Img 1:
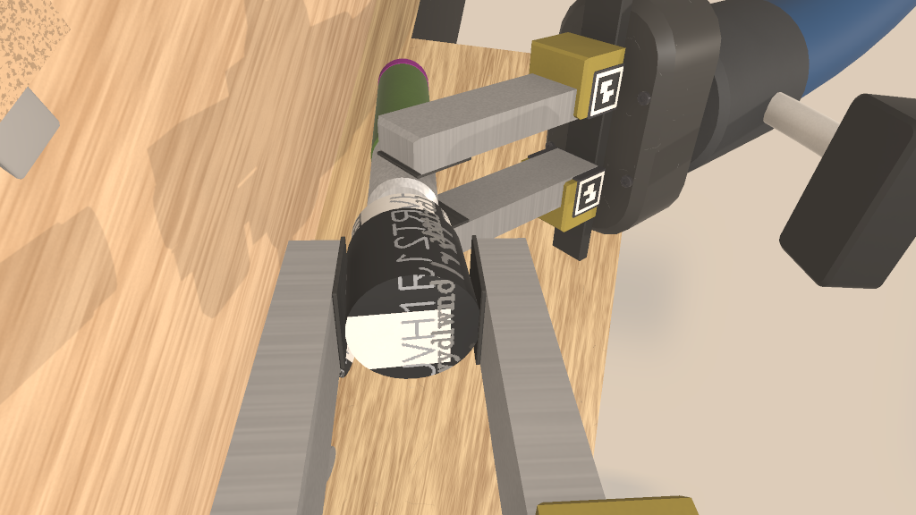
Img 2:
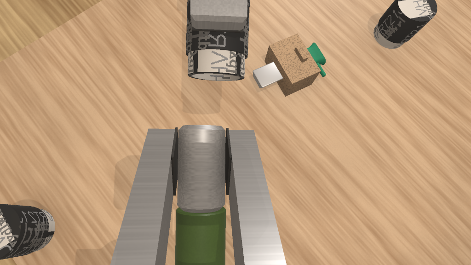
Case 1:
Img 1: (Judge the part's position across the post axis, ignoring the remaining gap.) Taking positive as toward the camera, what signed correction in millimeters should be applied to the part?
-6.2 mm
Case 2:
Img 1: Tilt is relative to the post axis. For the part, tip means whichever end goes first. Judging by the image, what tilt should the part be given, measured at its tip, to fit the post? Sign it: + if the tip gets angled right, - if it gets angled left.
4°
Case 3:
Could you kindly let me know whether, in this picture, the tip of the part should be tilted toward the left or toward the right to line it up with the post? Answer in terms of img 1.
The tip should be tilted toward the right.
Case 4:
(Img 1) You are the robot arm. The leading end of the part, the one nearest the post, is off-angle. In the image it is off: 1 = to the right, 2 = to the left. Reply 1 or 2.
2
